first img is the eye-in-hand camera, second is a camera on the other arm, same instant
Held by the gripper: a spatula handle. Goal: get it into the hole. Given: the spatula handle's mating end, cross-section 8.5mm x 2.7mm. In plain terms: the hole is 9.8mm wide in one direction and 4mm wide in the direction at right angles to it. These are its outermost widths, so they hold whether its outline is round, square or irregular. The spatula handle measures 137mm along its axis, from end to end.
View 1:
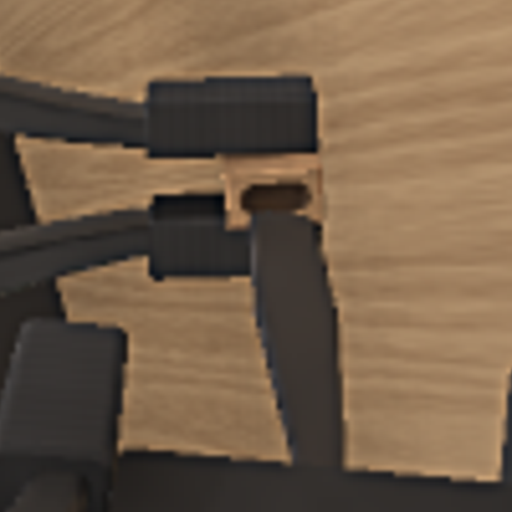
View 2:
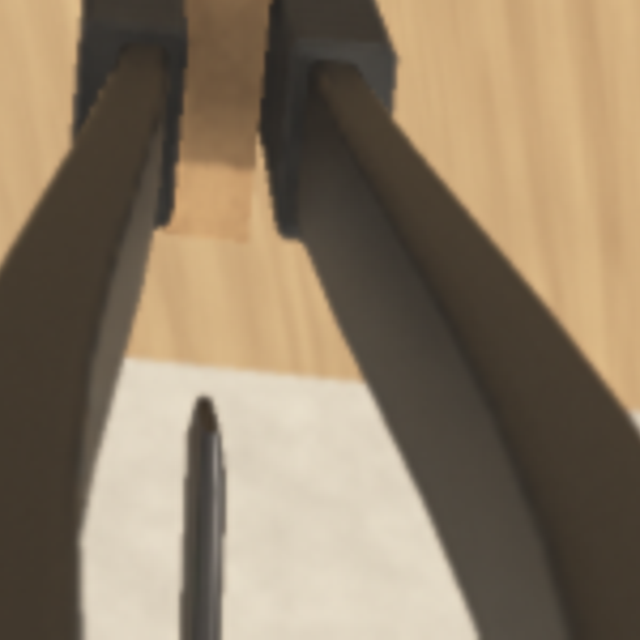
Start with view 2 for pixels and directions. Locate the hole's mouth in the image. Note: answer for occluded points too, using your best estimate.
(204, 200)
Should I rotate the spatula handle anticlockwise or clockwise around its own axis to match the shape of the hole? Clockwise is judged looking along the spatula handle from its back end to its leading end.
Anticlockwise
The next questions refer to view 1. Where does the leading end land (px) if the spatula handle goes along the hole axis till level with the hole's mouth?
(276, 182)
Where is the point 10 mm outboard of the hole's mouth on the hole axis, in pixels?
(277, 216)
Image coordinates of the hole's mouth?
(275, 198)
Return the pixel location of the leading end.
(281, 218)
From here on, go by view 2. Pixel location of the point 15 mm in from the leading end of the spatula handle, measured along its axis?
(201, 579)
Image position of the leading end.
(207, 413)
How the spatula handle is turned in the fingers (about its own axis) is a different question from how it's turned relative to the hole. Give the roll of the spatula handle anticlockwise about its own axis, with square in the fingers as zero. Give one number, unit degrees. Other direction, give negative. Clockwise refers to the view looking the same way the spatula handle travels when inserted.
0
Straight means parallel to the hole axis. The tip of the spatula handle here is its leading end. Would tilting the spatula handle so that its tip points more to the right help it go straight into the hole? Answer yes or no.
yes
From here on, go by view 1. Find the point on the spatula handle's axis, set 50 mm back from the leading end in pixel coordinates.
(297, 320)
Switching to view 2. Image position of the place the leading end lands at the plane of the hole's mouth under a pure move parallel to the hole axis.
(226, 200)
